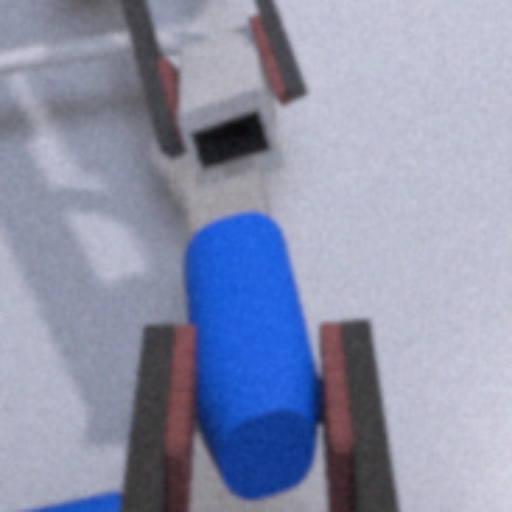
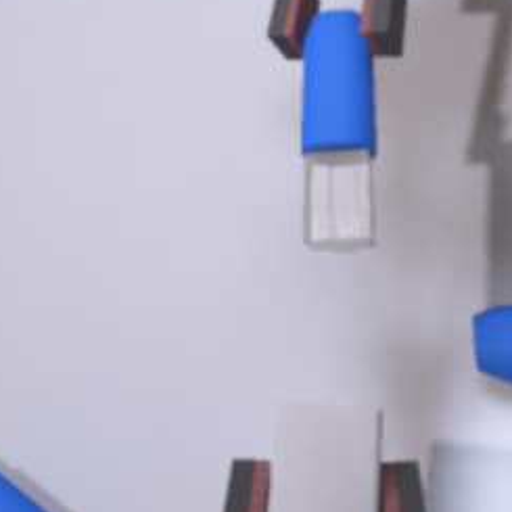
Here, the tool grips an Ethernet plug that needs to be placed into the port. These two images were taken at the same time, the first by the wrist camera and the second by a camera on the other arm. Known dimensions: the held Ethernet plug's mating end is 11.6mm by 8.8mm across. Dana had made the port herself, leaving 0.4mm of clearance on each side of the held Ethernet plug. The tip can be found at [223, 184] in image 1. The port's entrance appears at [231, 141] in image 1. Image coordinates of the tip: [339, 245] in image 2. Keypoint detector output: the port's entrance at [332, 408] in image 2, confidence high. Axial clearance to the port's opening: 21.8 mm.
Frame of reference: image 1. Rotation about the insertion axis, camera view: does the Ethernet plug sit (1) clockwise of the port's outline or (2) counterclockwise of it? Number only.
1
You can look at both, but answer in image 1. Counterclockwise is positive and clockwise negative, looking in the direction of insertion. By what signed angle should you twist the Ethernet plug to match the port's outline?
+7°
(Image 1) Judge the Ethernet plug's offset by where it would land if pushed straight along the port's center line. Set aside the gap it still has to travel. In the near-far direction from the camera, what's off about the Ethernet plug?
It's too near the camera.
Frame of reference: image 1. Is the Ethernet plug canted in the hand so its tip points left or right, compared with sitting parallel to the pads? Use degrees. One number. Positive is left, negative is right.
8
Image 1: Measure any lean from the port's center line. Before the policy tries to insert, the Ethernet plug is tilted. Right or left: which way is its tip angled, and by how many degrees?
Left, 5 degrees
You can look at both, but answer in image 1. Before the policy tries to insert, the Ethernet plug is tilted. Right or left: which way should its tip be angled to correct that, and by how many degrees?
Right, 5 degrees
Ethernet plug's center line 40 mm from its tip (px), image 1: [263, 424]
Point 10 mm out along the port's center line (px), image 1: [233, 179]
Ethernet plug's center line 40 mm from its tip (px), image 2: [338, 34]
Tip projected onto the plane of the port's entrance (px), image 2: [329, 404]
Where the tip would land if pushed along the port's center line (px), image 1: [219, 100]
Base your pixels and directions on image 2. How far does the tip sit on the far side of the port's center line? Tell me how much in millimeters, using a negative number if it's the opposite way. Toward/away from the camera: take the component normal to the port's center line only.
-8
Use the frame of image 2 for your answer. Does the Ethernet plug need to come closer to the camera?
No.
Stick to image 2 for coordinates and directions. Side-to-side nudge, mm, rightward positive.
1 mm
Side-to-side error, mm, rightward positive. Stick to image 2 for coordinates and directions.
-1 mm
